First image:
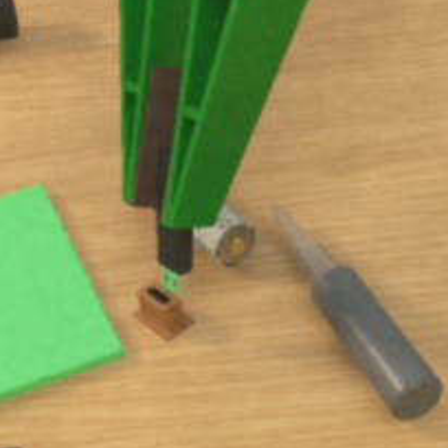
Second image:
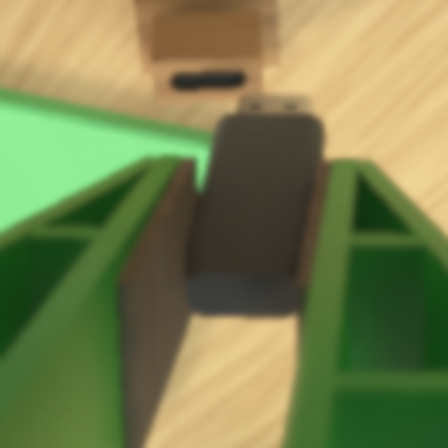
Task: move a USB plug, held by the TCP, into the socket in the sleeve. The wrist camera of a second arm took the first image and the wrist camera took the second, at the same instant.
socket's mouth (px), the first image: (158, 295)
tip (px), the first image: (174, 290)
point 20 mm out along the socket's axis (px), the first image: (146, 237)
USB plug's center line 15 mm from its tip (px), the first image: (174, 238)
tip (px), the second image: (276, 104)
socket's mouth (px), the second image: (208, 80)
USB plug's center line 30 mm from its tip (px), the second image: (250, 251)
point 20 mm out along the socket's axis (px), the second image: (207, 211)
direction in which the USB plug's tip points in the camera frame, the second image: [0.03, -0.36, 0.93]
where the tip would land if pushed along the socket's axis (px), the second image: (274, 71)
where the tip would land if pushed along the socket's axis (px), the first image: (177, 305)
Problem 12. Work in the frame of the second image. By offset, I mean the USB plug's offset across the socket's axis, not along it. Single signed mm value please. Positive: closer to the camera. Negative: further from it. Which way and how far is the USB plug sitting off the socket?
1
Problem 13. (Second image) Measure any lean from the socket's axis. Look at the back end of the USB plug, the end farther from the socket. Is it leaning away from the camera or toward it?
Toward it
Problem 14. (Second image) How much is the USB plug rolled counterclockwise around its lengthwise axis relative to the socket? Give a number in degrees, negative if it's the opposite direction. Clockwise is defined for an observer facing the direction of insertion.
0
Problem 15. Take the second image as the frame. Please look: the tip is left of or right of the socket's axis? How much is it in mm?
right, 7 mm
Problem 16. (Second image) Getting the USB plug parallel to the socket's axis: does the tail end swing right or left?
right
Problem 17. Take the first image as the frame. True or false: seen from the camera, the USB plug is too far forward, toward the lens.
True
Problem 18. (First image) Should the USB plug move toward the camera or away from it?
away
